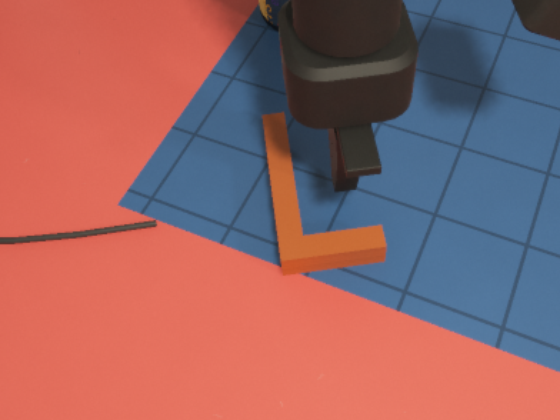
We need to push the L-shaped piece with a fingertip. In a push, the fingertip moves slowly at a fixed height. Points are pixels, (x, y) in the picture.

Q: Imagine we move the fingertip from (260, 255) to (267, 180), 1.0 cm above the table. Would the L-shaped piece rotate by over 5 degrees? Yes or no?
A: No
